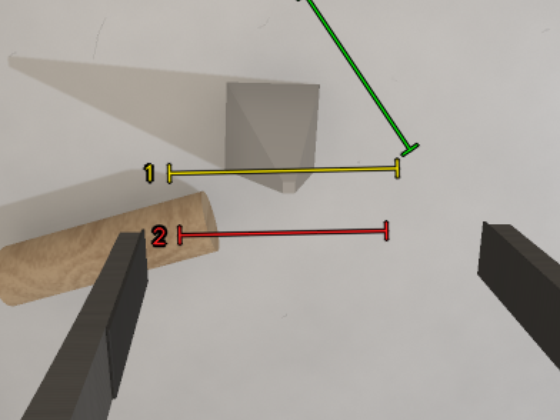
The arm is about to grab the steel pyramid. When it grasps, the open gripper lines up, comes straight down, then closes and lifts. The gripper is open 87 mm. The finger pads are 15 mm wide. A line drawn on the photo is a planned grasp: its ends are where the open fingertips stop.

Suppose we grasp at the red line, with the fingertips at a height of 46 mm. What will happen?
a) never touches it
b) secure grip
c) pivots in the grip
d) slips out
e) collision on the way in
a
